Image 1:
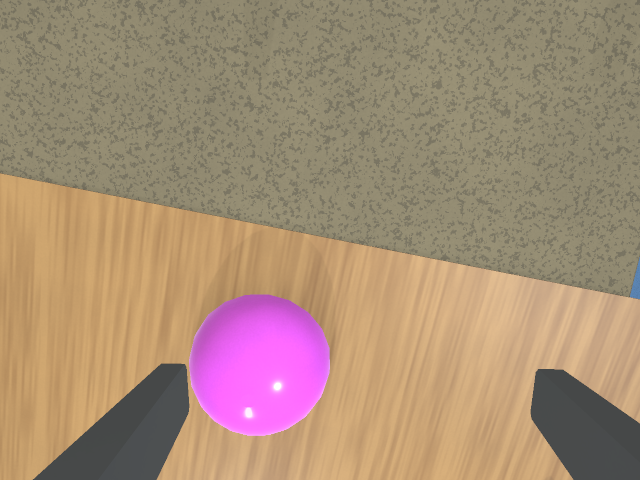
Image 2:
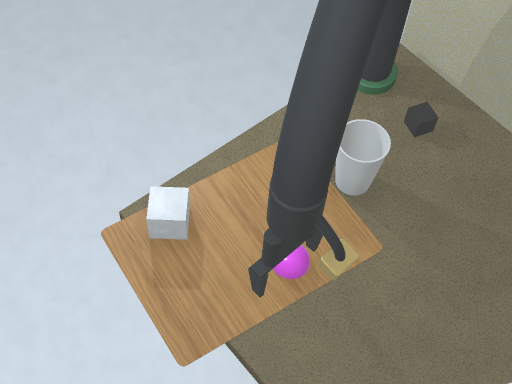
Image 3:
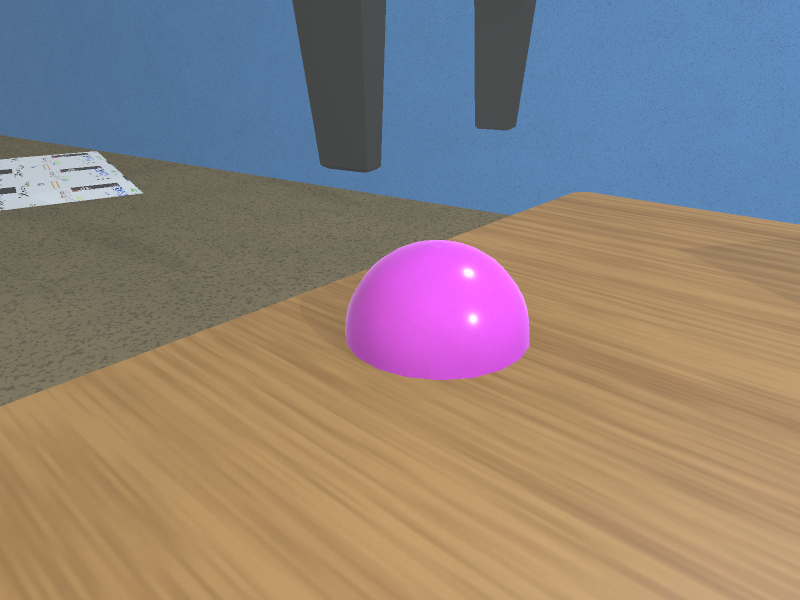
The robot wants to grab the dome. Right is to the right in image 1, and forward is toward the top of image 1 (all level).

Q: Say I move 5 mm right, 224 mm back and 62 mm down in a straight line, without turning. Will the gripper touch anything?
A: Yes.
